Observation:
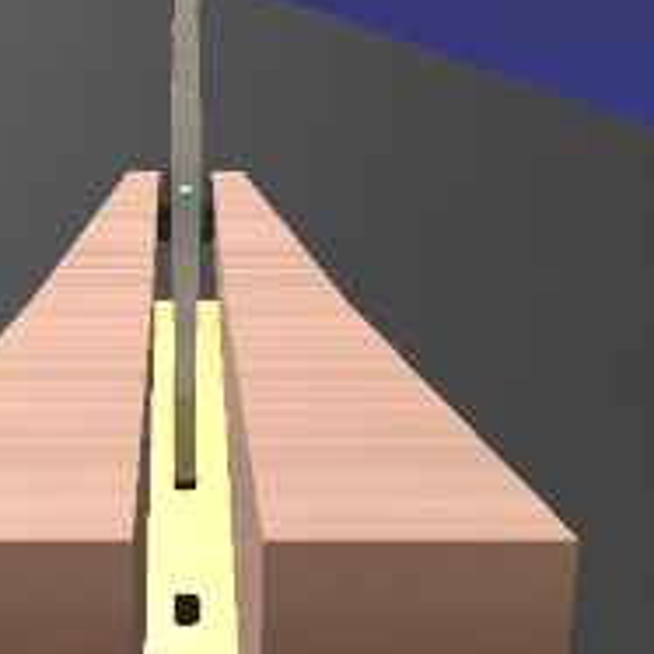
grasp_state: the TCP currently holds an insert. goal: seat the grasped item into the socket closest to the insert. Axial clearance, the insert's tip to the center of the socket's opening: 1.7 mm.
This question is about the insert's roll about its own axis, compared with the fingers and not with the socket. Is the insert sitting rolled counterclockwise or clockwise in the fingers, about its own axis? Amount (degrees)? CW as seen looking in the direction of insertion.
Unclear from this view: probably between 28° clockwise and 9° counterclockwise. A closer look or another angle would help.

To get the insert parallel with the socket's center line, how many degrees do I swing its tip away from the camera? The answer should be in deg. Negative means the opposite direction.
0

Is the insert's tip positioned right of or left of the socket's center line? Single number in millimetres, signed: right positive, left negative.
0

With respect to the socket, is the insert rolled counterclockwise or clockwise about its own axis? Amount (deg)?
Can't tell exactly from this view: somewhere between 18° clockwise and 18° counterclockwise. A closer look or another angle would help.

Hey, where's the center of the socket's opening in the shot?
(184, 478)

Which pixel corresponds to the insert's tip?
(184, 470)

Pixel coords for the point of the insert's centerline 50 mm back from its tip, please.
(185, 183)

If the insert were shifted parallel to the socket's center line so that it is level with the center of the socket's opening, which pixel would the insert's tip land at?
(184, 479)

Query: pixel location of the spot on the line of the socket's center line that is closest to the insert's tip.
(184, 469)
